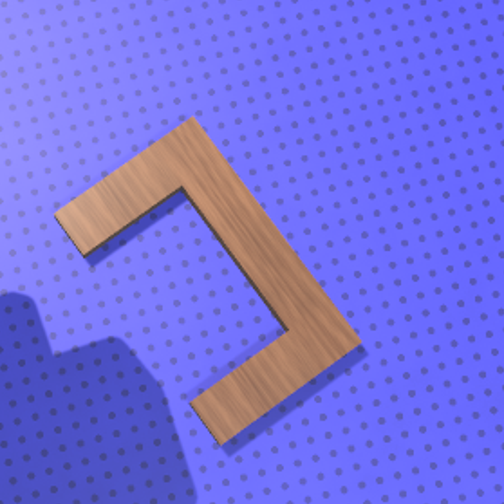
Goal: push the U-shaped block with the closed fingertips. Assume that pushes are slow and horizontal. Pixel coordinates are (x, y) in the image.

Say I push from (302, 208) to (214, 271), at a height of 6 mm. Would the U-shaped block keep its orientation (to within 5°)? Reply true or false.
true
